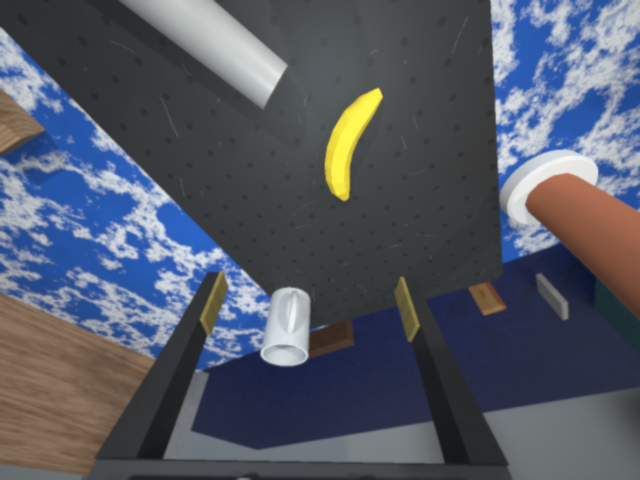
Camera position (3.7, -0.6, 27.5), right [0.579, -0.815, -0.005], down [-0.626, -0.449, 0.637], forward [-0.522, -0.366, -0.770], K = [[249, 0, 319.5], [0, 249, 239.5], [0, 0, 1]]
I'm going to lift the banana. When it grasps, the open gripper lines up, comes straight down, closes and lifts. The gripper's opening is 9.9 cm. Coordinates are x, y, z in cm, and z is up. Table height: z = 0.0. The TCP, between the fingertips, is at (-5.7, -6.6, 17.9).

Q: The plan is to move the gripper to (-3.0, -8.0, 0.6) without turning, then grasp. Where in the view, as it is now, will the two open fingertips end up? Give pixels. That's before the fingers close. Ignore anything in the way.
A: (295, 148) and (386, 152)

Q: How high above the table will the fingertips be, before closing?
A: 0.6 cm

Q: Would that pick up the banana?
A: Yes

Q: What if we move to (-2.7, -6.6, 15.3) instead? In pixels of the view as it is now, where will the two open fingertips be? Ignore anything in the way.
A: (258, 218) and (423, 224)

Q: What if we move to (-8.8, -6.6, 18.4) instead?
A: (204, 312) and (362, 317)
